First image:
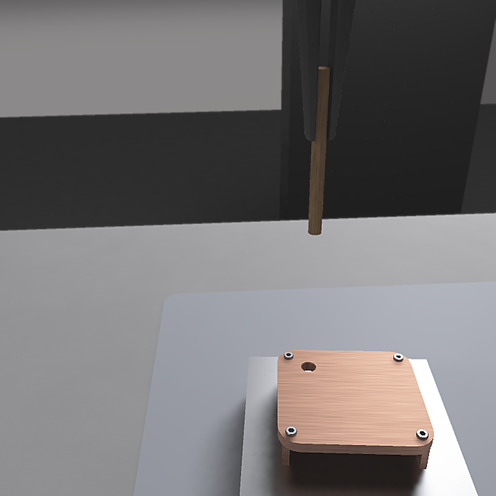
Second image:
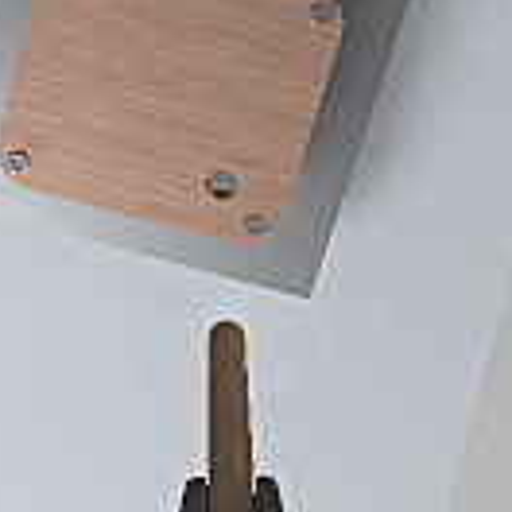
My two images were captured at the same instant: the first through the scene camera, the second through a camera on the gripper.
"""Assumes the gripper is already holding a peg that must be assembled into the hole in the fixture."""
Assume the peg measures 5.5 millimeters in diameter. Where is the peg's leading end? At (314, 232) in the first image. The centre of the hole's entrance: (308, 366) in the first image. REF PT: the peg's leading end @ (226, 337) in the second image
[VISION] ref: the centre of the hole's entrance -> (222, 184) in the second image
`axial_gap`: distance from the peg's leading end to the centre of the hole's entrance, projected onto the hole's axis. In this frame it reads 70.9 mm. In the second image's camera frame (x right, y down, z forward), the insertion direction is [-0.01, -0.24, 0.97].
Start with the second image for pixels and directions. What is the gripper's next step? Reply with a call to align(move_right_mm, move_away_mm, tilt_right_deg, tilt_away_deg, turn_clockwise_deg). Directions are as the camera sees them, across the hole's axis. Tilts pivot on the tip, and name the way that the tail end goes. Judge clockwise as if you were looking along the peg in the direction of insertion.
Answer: align(-0.1, 0.0, 0, 0, 0)
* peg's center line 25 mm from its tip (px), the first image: (317, 175)
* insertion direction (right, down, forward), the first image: [0.01, 0.89, 0.46]
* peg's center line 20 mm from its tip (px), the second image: (228, 407)
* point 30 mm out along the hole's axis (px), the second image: (223, 236)
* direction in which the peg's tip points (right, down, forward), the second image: [-0.01, -0.24, 0.97]
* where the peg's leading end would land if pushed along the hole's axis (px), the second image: (223, 184)
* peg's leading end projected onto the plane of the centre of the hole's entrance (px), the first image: (308, 366)
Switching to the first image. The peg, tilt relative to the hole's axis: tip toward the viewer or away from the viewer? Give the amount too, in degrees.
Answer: 0 degrees
